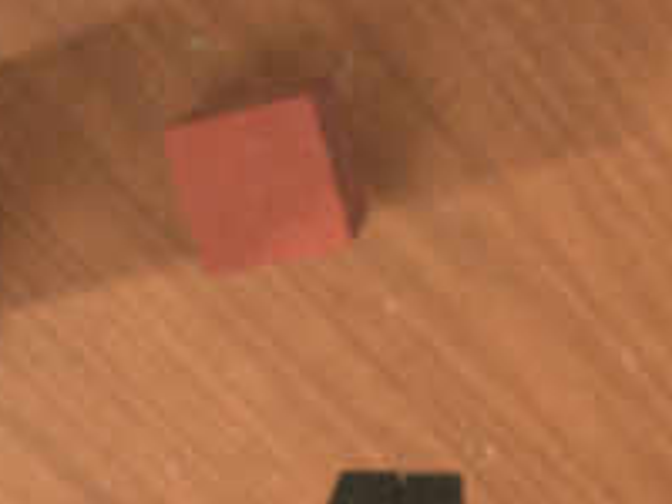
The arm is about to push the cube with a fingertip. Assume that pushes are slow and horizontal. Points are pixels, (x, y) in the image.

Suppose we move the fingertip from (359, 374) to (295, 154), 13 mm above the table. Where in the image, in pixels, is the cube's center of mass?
(271, 174)

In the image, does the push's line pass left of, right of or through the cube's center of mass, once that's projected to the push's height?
Right of it

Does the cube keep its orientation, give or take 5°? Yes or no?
No
